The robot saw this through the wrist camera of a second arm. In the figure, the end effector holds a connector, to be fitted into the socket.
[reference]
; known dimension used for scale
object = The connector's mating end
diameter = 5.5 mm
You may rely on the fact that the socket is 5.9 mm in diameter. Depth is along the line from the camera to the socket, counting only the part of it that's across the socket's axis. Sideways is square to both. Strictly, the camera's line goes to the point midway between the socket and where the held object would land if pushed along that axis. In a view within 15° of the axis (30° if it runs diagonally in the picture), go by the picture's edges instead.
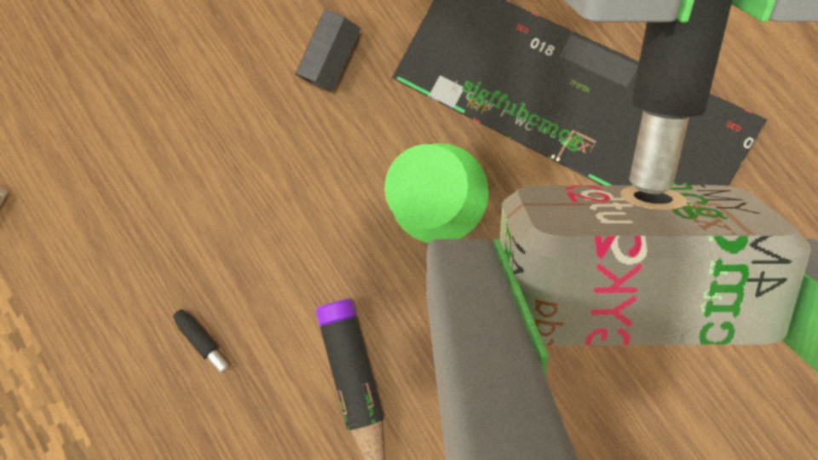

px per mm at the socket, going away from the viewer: 2.2
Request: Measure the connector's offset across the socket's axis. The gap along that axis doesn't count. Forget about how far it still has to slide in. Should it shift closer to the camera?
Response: No
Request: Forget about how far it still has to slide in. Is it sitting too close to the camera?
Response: Yes
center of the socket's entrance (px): [652, 197]
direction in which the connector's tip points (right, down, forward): [-0.05, 0.90, 0.43]
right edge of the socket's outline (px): [673, 200]
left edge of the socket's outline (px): [633, 194]
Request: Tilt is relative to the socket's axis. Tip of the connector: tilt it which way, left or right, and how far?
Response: 2° to the right
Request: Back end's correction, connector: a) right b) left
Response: b
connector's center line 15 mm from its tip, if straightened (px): [669, 74]
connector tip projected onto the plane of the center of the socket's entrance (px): [642, 232]
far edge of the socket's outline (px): [654, 190]
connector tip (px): [649, 188]
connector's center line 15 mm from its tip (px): [674, 74]
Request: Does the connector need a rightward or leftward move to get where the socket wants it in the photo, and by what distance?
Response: Rightward, 0.6 mm
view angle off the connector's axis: 71°
